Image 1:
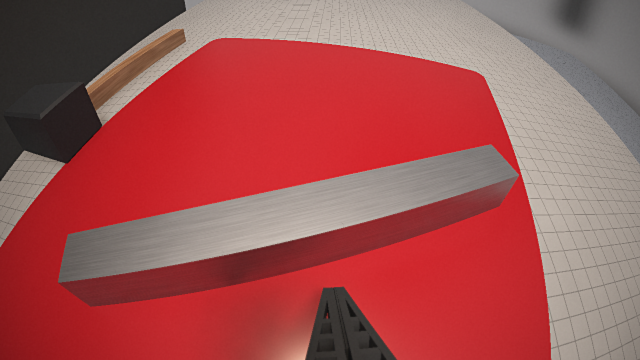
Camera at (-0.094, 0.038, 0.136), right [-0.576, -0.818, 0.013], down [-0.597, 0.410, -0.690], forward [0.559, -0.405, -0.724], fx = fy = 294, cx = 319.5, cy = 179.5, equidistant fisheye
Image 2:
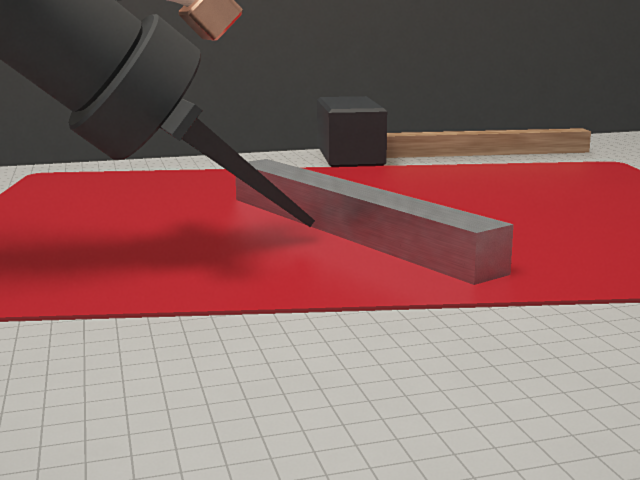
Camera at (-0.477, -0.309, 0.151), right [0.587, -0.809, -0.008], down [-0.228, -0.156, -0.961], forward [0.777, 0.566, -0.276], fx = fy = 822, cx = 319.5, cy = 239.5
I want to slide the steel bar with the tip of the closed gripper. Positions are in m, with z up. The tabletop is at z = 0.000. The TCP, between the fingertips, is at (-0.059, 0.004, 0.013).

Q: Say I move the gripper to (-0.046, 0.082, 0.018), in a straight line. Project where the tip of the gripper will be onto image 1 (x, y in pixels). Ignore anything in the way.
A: (161, 352)

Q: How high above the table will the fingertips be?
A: 0.018 m

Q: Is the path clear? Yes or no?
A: Yes
